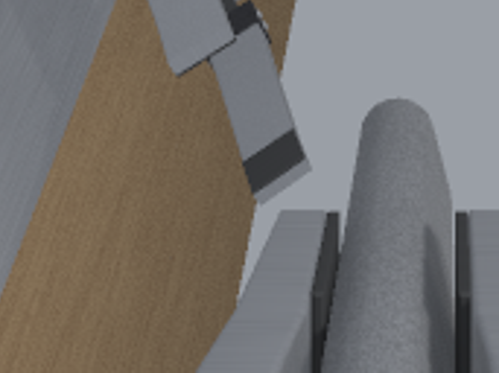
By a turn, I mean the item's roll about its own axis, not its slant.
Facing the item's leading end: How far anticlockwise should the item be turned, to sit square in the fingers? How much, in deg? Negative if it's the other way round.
15

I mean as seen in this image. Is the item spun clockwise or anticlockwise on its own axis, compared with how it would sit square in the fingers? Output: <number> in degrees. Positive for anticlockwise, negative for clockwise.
15

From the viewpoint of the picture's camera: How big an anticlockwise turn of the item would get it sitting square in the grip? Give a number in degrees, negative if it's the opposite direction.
-15

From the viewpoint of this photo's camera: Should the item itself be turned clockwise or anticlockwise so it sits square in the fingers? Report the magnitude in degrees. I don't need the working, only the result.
15 degrees clockwise
